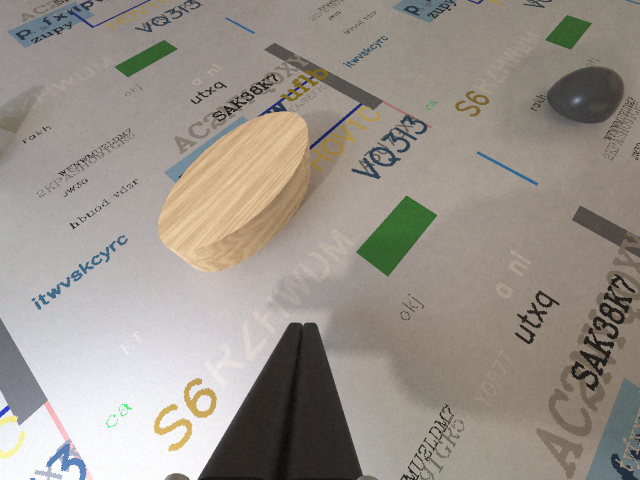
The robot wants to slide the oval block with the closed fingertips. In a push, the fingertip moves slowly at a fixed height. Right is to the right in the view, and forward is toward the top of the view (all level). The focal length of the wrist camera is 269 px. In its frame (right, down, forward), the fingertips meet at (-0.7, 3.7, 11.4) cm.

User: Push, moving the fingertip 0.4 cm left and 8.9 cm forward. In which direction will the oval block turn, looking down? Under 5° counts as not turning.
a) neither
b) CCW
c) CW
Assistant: b
